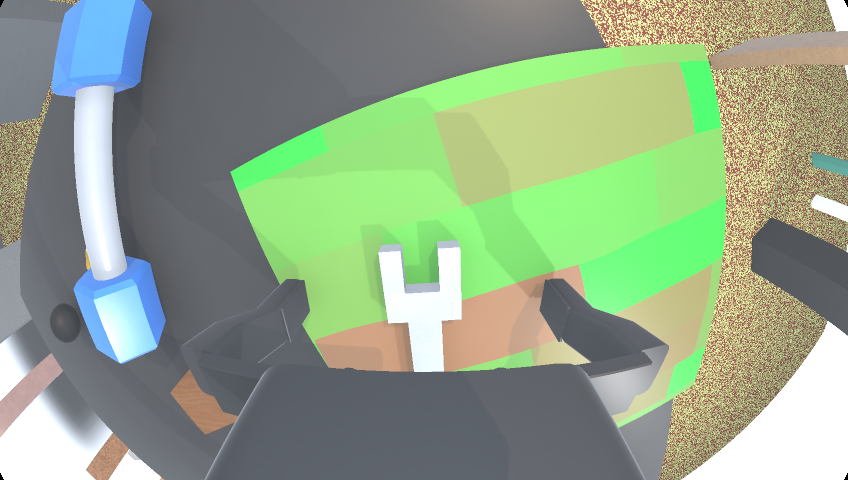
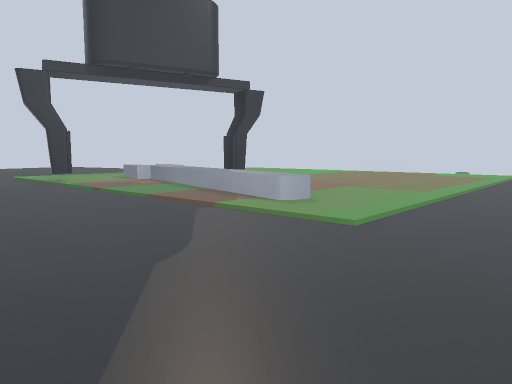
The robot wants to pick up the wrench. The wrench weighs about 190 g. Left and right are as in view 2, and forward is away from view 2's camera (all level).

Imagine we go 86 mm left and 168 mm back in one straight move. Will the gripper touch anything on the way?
Yes.
